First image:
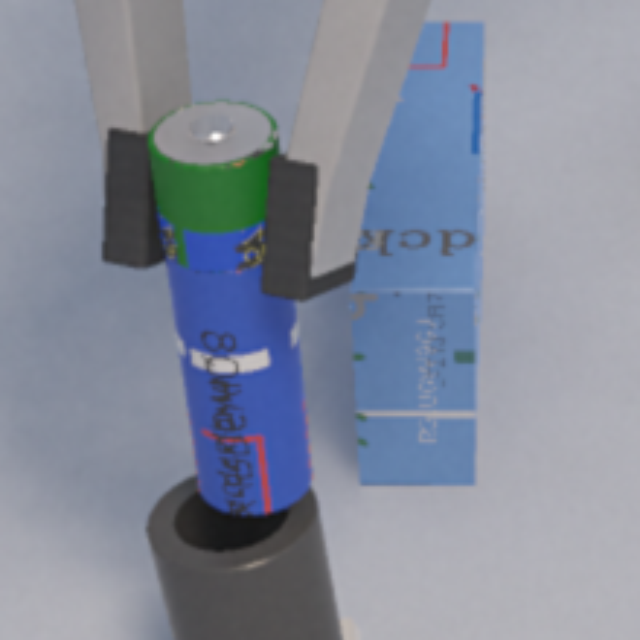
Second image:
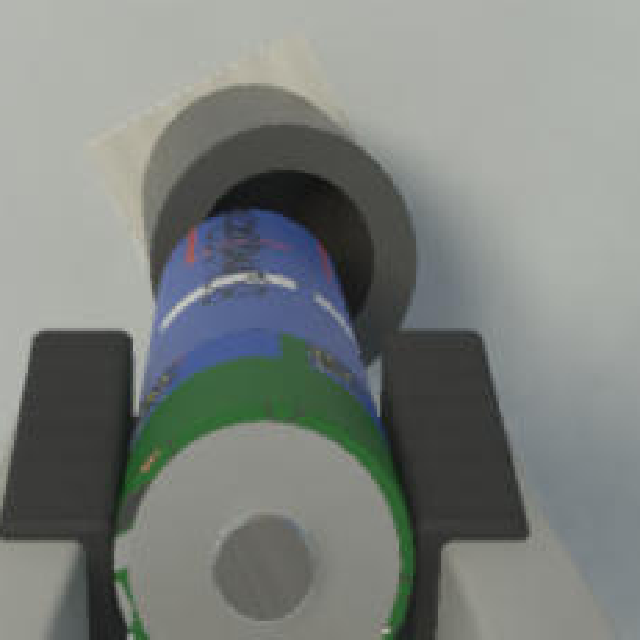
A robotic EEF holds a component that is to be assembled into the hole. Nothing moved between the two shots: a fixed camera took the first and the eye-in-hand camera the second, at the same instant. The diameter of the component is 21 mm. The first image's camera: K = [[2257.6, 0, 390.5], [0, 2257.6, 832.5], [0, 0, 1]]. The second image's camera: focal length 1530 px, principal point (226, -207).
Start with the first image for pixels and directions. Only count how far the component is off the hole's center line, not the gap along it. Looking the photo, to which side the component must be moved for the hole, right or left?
Left

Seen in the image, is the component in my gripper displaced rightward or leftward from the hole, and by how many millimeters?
Rightward, 5.7 mm

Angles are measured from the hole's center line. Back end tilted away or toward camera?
toward

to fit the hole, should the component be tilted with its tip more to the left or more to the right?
right
